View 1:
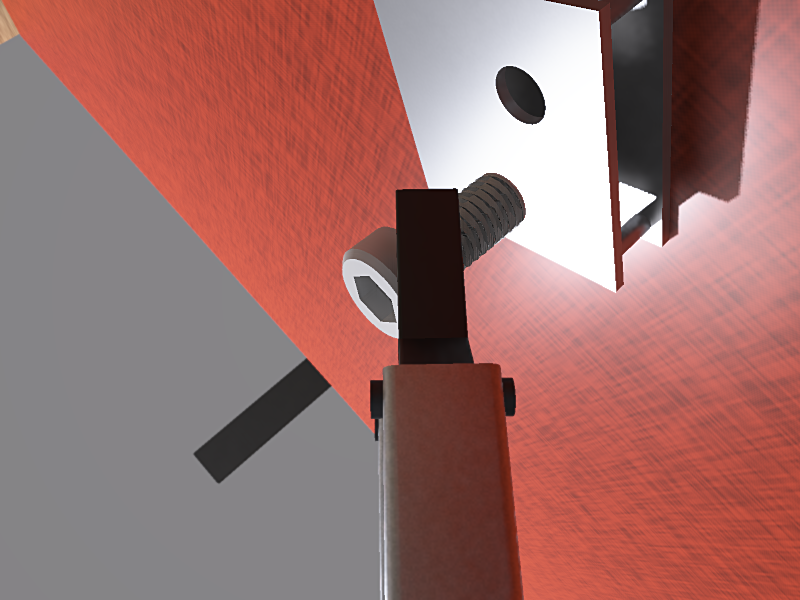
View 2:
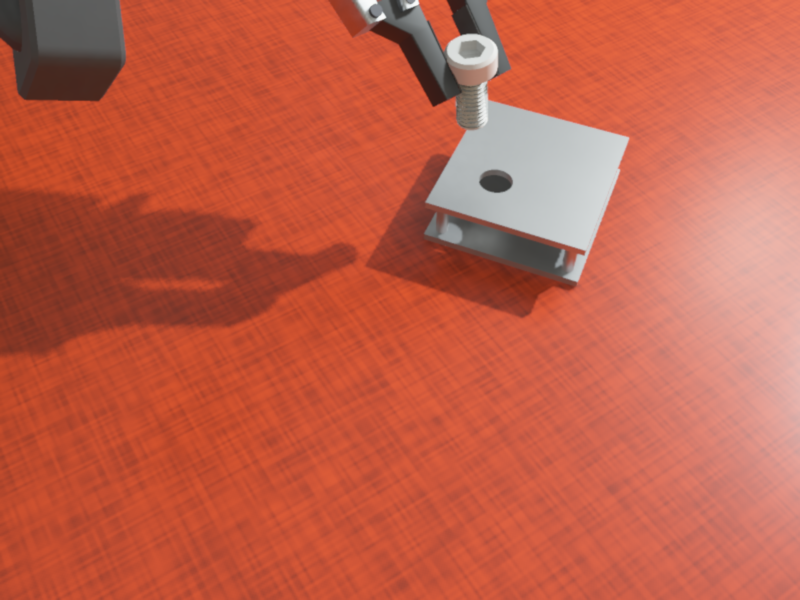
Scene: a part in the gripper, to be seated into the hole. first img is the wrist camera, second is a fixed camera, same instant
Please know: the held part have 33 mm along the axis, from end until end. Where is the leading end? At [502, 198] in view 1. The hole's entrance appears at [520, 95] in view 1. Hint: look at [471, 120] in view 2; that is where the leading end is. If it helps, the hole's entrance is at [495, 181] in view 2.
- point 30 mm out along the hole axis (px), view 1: [414, 178]
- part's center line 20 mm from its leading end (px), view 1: [428, 256]
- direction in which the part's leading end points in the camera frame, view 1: [0.71, -0.56, 0.42]
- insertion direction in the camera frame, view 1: [0.73, -0.61, 0.31]
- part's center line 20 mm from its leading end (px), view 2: [471, 78]
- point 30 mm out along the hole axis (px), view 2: [504, 120]
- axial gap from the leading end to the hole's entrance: 21.4 mm
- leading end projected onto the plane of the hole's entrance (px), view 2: [467, 163]
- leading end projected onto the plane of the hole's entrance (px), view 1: [576, 136]
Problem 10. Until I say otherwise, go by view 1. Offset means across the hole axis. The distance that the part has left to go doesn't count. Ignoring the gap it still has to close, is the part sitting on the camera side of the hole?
Yes
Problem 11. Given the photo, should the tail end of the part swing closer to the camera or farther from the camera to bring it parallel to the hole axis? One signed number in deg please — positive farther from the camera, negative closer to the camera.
7
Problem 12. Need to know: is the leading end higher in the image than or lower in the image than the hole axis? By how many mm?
13.4 mm lower
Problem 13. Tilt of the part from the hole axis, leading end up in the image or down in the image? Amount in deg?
2° down
